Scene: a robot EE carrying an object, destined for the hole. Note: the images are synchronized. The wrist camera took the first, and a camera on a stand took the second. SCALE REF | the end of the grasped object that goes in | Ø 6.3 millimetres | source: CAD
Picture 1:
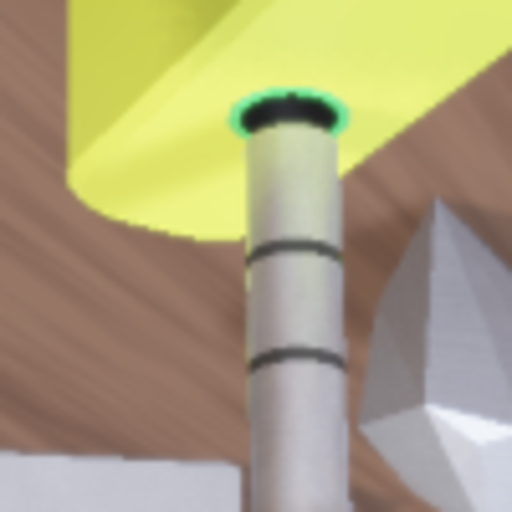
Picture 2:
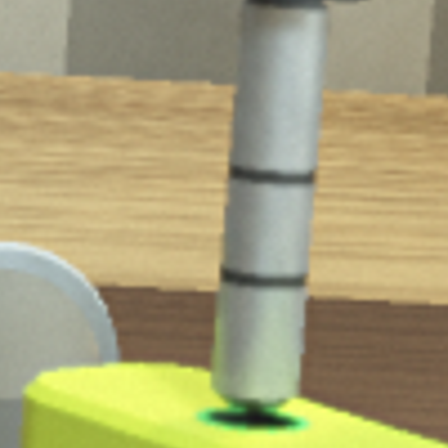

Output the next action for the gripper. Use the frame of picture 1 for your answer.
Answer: It's lined up and straight, so slide it straight in.
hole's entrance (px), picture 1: (289, 118)
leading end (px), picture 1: (290, 135)
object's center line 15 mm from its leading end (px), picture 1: (296, 343)
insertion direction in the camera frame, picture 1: [-0.02, -0.97, 0.22]
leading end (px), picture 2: (253, 403)
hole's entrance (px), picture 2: (252, 420)
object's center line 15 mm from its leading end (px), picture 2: (269, 199)
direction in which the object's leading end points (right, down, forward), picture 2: [-0.09, 0.99, 0.13]
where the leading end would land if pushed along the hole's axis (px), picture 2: (251, 420)
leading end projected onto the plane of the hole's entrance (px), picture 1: (290, 118)
